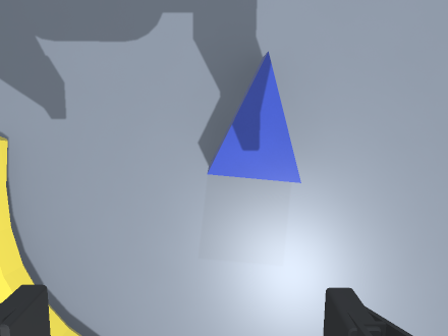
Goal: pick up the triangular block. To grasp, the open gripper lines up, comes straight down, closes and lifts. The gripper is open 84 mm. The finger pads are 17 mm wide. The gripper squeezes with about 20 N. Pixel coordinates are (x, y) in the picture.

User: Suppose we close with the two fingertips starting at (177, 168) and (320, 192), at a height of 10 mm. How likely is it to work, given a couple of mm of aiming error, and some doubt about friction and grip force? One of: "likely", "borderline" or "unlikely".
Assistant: borderline
